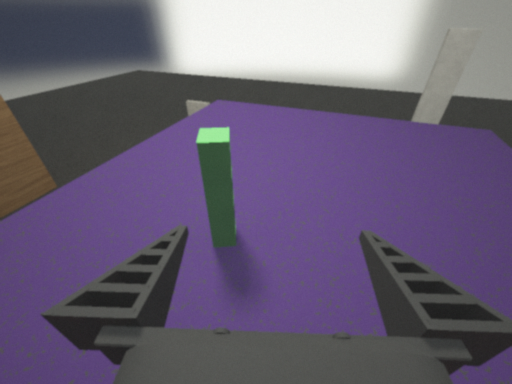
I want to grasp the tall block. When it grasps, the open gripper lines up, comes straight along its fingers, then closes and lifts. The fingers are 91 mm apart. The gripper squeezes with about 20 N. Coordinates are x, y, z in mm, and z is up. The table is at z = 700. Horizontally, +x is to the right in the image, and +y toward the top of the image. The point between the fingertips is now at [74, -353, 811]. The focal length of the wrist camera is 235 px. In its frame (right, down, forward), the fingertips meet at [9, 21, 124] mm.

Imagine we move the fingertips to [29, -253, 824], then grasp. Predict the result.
It's held firmly, and lifts cleanly.

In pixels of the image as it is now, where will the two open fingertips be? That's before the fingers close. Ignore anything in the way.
[159, 132] and [267, 134]

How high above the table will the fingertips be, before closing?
124 mm

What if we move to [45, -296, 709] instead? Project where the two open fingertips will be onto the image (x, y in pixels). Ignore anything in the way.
[189, 261] and [281, 263]

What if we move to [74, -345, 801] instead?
[194, 232] and [350, 236]

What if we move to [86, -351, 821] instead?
[208, 213] and [387, 218]

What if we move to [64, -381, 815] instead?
[147, 271] and [361, 278]
